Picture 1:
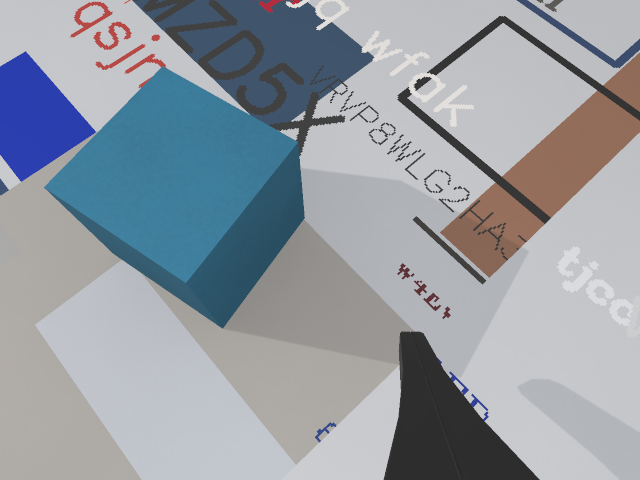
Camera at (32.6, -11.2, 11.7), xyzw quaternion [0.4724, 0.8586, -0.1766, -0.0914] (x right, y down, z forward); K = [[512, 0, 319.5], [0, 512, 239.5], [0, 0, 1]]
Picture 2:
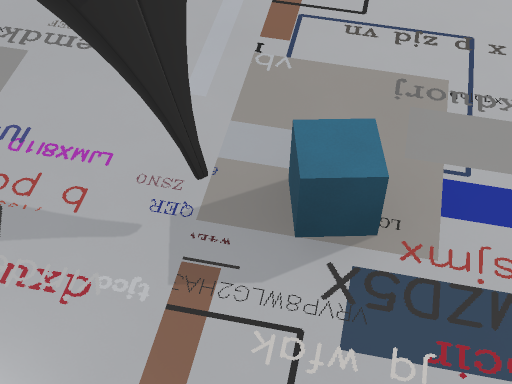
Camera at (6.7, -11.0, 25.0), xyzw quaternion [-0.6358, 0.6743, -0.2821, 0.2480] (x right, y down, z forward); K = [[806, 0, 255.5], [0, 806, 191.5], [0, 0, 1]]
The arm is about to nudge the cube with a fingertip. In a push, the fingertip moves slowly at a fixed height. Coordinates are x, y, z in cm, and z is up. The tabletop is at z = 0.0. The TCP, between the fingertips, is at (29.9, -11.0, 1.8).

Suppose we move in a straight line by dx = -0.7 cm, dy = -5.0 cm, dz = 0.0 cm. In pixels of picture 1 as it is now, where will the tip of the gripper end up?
(227, 190)

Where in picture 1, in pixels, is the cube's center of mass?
(194, 205)

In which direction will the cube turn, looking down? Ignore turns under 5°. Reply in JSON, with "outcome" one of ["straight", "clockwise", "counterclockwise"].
{"outcome": "counterclockwise"}
